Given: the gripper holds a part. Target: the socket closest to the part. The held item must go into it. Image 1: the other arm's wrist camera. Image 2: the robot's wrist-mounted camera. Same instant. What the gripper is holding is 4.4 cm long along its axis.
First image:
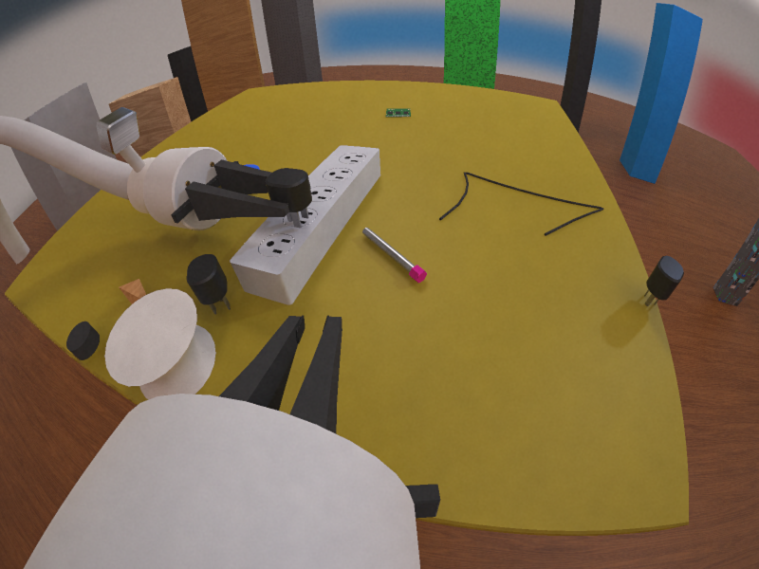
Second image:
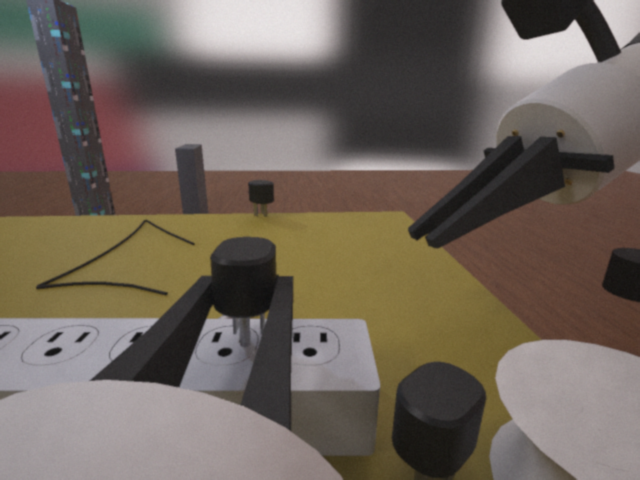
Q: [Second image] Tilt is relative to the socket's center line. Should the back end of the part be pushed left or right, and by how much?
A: Left, 2°

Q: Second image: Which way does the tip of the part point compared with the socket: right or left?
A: Left

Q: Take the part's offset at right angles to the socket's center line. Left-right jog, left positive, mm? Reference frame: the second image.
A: 9.0 mm

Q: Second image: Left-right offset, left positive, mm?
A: -9.0 mm

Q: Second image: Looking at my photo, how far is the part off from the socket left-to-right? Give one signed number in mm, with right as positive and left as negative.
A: +9.0 mm

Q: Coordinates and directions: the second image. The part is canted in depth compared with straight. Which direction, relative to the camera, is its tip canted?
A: Toward the camera

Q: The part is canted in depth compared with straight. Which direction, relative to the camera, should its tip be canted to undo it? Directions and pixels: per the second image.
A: Away from the camera

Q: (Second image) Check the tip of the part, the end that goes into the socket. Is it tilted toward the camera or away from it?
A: Toward the camera
